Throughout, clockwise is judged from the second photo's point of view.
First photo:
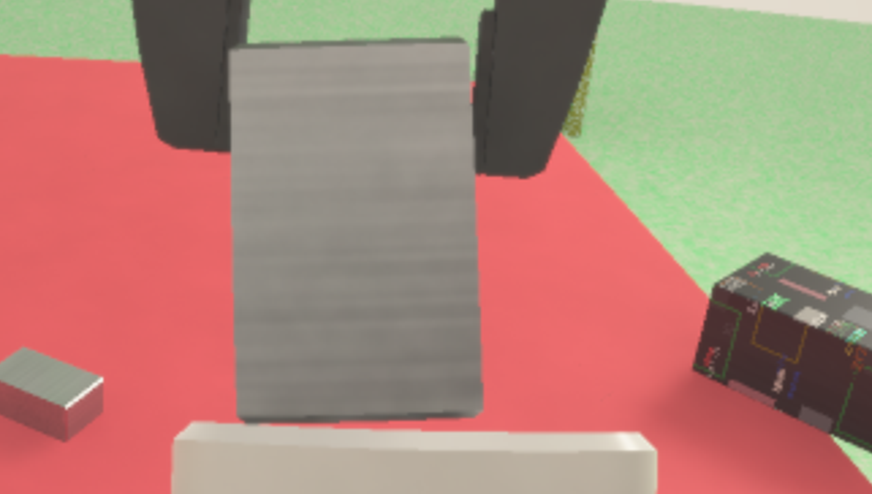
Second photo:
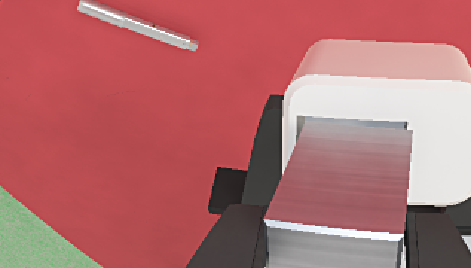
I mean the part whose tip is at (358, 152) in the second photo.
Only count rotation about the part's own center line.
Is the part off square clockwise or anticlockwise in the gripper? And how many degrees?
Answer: Anticlockwise, 1°
